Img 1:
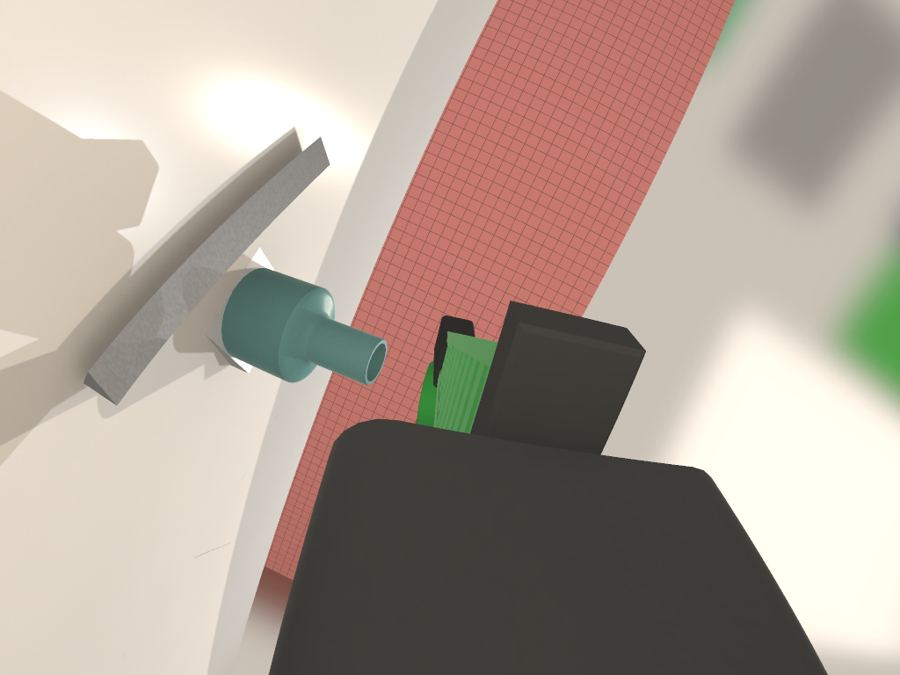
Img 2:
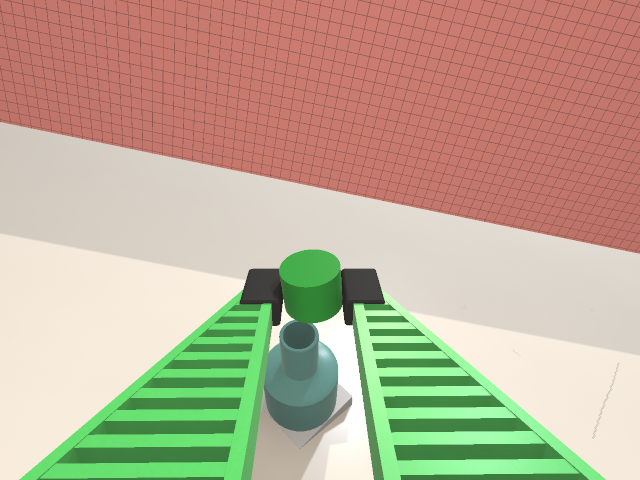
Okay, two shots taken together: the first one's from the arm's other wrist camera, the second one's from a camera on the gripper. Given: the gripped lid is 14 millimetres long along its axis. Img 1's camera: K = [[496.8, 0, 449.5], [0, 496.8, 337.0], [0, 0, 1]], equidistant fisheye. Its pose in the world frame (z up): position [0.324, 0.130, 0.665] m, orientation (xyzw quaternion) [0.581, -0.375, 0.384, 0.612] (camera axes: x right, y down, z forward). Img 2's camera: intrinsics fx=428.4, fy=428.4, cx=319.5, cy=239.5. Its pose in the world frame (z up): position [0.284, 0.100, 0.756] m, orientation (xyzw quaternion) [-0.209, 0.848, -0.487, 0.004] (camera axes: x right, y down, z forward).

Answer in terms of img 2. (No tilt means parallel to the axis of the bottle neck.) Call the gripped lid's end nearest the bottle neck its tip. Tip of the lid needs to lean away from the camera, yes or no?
Yes
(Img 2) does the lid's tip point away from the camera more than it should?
no
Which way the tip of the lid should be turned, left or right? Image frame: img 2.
It should be turned to the left.
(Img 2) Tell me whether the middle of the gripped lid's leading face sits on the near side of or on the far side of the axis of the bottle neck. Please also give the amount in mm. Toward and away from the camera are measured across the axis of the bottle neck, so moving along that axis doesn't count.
far side, 2 mm
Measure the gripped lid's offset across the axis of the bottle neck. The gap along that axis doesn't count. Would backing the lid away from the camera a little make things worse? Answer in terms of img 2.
Yes
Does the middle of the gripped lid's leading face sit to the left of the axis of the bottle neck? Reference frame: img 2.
no
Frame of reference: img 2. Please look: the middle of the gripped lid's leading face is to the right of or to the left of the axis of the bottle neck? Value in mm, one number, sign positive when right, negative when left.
5
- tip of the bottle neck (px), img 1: [376, 362]
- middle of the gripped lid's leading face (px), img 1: [424, 394]
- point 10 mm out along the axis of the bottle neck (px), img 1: [411, 375]
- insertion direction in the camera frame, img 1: [-0.92, -0.33, 0.20]
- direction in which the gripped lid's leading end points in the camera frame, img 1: [-0.98, -0.19, 0.09]
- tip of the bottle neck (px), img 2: [299, 335]
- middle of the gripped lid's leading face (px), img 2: [313, 303]
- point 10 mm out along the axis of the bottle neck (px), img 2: [298, 316]
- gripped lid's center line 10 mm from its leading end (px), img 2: [310, 277]
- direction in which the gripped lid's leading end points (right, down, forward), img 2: [0.08, 0.83, 0.56]
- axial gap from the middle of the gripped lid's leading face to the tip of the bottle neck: 14 mm
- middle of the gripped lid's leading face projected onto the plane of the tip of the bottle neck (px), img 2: [313, 330]
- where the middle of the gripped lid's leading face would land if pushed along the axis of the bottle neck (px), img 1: [376, 375]
